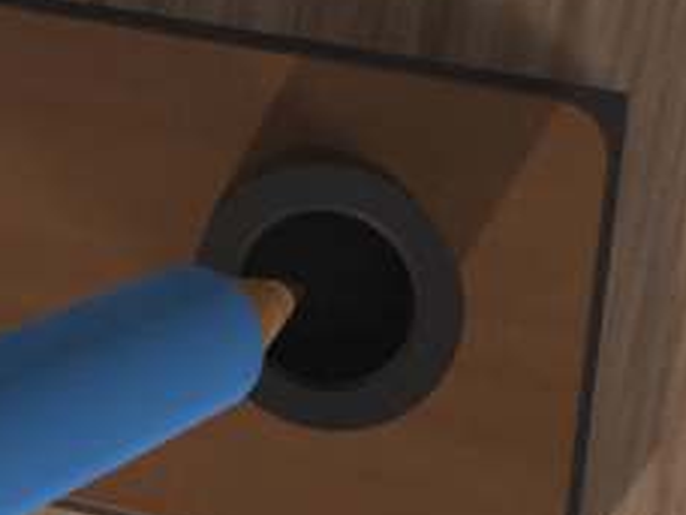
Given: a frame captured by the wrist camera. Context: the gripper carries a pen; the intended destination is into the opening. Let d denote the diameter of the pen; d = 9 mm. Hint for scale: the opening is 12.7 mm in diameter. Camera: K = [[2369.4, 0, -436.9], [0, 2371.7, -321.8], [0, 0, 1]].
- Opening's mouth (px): (326, 296)
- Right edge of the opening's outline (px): (415, 299)
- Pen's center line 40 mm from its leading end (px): (35, 411)
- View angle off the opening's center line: 6°
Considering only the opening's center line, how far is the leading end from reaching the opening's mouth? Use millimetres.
Unclear from nearly end-on: about 11 to 32 mm. A look from the side would help.
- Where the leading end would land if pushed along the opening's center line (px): (296, 265)
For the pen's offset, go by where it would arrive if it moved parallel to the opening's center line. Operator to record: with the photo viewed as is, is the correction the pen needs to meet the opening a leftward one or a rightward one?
Rightward
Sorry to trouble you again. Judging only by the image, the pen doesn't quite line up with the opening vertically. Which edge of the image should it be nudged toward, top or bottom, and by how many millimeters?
Bottom, 2 mm
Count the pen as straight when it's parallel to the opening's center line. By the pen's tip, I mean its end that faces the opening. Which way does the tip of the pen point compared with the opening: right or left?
Right
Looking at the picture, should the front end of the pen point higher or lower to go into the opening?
lower
